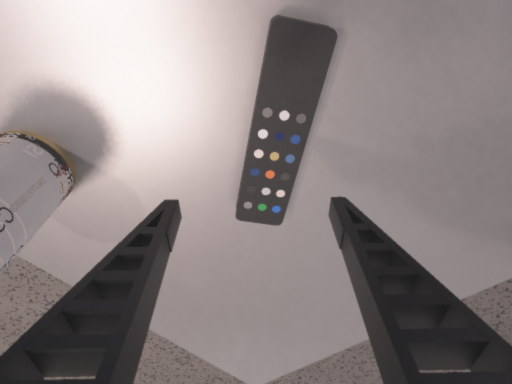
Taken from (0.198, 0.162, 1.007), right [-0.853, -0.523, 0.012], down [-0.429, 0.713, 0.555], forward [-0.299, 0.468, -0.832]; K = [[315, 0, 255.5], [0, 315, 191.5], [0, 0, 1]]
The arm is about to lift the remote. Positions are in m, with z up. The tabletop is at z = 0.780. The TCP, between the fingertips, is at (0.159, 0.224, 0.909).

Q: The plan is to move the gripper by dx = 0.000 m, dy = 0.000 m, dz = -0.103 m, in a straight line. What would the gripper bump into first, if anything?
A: Nothing

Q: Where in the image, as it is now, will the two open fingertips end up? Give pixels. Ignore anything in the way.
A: (209, 115) and (297, 113)

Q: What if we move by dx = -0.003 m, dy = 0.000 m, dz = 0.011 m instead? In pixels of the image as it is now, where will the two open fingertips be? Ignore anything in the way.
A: (181, 230) and (341, 228)

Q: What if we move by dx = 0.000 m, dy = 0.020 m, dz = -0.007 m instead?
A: (164, 229) and (297, 227)
